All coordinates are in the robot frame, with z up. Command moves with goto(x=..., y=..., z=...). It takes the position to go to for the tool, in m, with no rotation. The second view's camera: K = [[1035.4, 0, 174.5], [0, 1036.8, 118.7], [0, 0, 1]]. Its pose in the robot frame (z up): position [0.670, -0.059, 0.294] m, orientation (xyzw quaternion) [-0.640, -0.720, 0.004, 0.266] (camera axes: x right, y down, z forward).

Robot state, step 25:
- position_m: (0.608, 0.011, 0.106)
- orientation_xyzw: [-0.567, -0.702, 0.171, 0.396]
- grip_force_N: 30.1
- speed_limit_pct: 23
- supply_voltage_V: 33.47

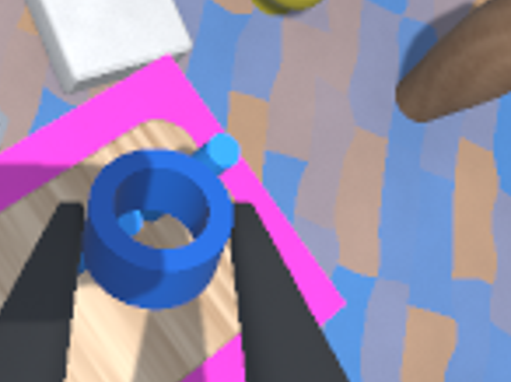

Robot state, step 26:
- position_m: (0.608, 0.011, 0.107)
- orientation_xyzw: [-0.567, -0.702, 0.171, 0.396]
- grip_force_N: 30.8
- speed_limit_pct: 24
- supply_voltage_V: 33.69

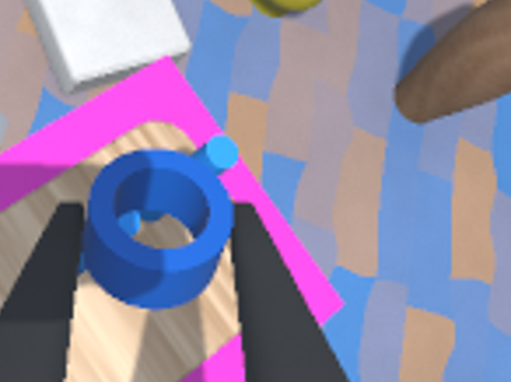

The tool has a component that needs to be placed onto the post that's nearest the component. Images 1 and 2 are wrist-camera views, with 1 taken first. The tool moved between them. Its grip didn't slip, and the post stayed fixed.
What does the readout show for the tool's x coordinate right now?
0.608

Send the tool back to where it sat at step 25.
goto(x=0.608, y=0.011, z=0.106)

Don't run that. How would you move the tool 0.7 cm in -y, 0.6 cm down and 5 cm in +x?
goto(x=0.658, y=0.004, z=0.101)
